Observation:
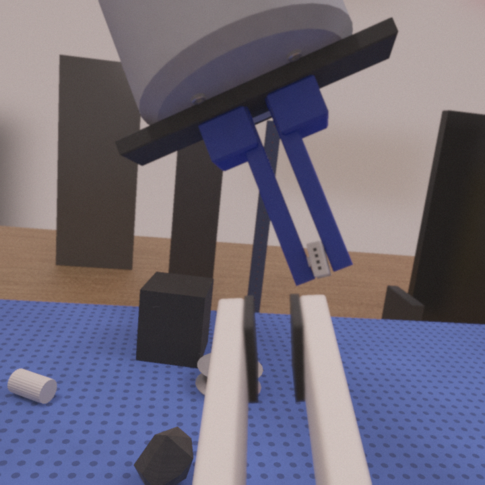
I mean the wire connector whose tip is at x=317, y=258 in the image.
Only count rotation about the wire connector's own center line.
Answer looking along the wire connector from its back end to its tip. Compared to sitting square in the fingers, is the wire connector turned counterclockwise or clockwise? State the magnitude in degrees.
Counterclockwise, 7.2°

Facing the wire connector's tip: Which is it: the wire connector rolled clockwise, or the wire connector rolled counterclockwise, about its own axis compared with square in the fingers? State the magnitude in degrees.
Clockwise, 7.2°
